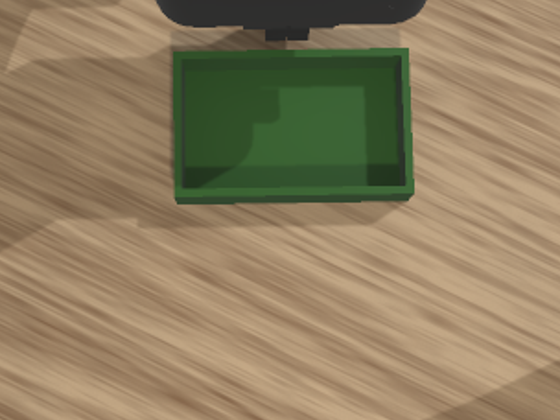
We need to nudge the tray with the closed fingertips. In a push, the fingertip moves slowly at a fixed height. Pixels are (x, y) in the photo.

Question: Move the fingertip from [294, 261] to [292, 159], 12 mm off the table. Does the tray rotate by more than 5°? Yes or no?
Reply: No
